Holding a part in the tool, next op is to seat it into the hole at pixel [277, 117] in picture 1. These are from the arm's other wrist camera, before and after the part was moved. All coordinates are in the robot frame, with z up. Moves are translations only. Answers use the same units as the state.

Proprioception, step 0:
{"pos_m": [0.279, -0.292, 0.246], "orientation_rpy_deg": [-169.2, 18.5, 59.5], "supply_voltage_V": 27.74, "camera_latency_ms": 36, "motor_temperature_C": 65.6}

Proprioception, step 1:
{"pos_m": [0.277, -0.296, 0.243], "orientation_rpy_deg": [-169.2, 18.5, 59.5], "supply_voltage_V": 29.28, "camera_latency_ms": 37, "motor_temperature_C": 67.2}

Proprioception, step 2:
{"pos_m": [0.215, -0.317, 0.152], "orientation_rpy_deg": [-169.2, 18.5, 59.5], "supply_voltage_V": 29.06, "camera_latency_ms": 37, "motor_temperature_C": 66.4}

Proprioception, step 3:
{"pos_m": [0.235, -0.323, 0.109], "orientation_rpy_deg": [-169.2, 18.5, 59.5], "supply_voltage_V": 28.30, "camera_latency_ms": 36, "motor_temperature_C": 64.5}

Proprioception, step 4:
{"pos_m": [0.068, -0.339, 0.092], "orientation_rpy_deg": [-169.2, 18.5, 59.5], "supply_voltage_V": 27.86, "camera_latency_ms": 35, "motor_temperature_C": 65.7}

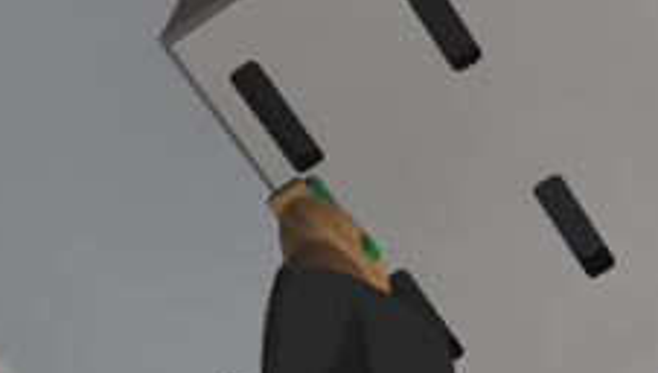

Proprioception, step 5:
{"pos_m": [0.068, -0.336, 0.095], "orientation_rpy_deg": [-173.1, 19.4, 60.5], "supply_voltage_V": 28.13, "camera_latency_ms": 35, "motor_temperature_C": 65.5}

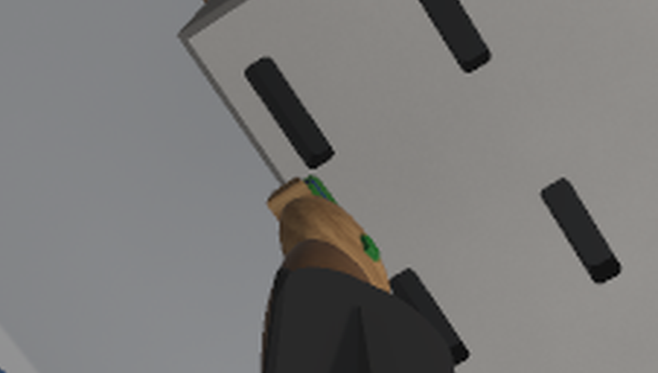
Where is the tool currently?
[0.068, -0.336, 0.095]
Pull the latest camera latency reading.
35 ms
